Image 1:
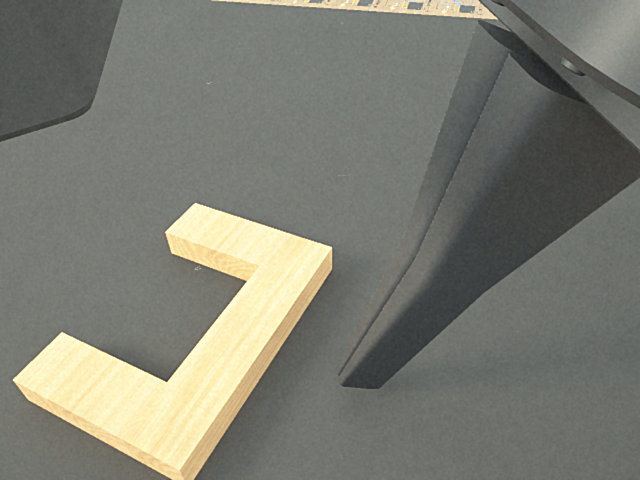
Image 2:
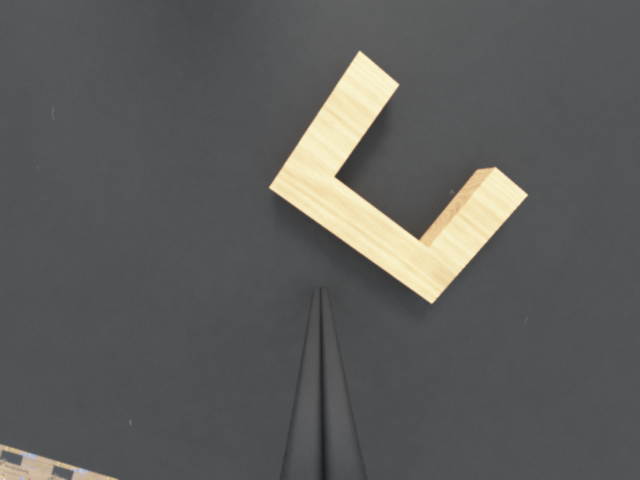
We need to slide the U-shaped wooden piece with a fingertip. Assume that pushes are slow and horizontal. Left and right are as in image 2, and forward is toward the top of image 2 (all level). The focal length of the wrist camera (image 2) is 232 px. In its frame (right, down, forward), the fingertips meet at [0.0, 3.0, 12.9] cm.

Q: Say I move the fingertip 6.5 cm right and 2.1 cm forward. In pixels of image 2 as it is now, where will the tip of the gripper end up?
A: [440, 257]

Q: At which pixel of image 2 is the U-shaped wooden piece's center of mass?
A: [386, 202]

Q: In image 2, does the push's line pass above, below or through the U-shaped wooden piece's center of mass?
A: Below it

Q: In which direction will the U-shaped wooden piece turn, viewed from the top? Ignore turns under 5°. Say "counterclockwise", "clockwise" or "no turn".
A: counterclockwise

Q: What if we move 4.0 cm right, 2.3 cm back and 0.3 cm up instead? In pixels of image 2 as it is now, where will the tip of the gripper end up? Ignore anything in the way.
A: [390, 334]
